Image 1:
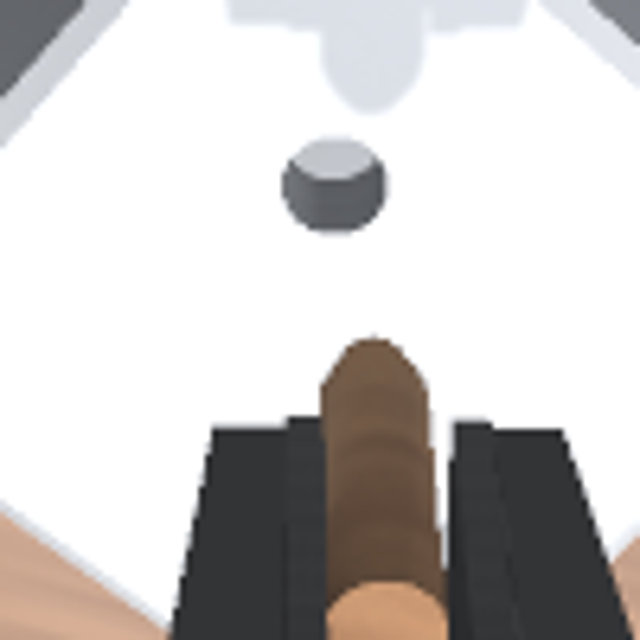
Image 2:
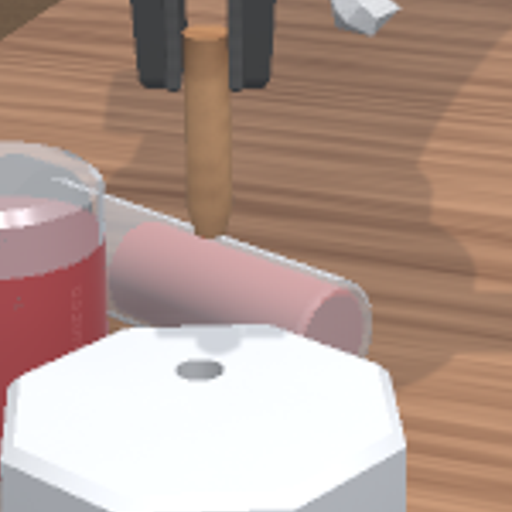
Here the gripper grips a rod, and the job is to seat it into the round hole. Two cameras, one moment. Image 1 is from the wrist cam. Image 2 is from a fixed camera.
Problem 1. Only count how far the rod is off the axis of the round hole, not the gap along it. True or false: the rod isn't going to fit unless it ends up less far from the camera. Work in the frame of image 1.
True
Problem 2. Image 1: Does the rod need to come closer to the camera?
Yes.
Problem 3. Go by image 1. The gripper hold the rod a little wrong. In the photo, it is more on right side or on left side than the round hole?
Right side
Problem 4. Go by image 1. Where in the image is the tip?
(372, 369)
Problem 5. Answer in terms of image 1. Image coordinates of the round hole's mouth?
(334, 186)
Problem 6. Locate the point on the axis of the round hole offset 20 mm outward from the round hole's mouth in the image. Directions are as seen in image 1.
(338, 319)
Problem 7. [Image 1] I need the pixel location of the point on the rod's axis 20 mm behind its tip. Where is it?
(380, 537)
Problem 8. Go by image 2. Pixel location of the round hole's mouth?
(199, 369)
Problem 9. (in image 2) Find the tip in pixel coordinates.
(210, 232)
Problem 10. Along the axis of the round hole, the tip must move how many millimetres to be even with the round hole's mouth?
22 mm
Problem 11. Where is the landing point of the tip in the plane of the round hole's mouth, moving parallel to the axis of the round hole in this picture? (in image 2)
(213, 376)
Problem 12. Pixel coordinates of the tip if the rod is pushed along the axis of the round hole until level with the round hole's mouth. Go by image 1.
(365, 217)
